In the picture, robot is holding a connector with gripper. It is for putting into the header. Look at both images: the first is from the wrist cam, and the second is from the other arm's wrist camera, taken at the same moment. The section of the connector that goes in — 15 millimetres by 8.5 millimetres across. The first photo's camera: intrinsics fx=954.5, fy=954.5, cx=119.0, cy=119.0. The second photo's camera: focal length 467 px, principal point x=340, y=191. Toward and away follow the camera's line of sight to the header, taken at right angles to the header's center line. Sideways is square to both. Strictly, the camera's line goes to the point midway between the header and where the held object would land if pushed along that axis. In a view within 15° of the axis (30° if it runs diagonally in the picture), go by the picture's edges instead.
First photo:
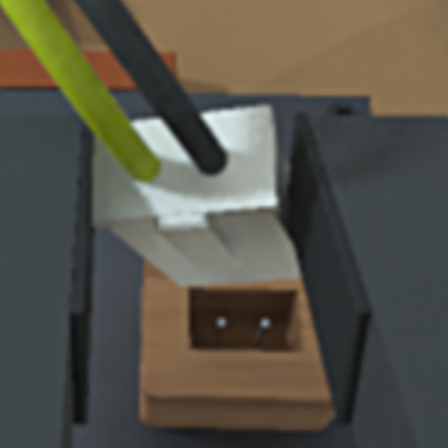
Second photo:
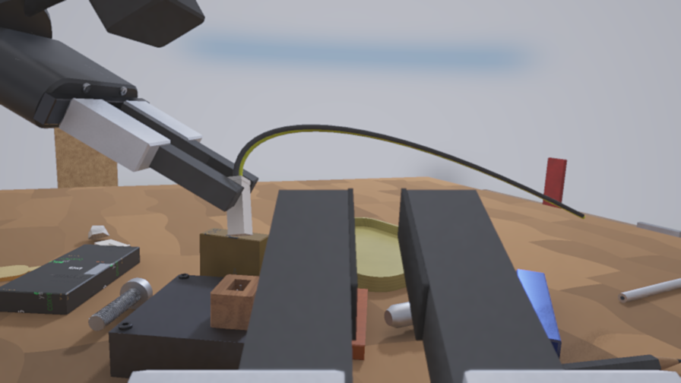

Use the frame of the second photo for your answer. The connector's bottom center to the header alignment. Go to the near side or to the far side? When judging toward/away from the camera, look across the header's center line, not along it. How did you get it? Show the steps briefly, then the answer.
The second photo: bottom at x=240, y=235, header at x=238, y=284
The first photo: bottom at x=243, y=245, header at x=244, y=319
Let g be the gap along the axis, d the offset away from the second photo's camera, and s the offset to the right in the second photo
s ≈ 0.7 mm
In the second photo it looks 25.1 mm out along the axis: 0.93 g + 0.36 d = 25.1
In the first photo it looks -2.8 mm across the axis (right is positive): -0.8 d - 0.6 s = -2.8
Solving: g = 25.8 mm, d = 3.0 mm
=> near side
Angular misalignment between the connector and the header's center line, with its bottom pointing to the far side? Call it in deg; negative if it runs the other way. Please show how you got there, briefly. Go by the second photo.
If it were straight, the connector would be seen about 74° from end-on
It's seen about 94° from end-on
Its back end leans 94 - 74 = 20° to the far side, so its bottom points to the near side
=> -20
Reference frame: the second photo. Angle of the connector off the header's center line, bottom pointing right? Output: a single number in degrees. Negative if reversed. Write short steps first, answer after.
Bottom at x=240, y=235
20 mm back along its center line: x=238, y=197
If it were straight, that would be at x=240, y=197
The difference has a component of 2.2 px left
At about 1.98 px/mm, that's 2.2 / 1.98 = 1.1 mm
Its back end leans asin(1.1 / 20) = 3° that way, so its bottom points right
=> 3
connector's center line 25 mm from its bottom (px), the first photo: x=190, y=179
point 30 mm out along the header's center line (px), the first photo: x=275, y=229
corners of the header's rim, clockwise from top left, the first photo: x=188, y=287, x=298, y=289, x=303, y=352, x=189, y=350
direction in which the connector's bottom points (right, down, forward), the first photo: [0.31, 0.36, 0.88]
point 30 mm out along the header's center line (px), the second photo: x=239, y=228
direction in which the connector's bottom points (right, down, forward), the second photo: [0.08, 0.99, -0.15]
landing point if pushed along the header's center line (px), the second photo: x=240, y=282
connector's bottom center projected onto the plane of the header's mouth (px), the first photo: x=222, y=319
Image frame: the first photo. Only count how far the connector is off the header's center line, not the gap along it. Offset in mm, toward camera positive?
1.2 mm
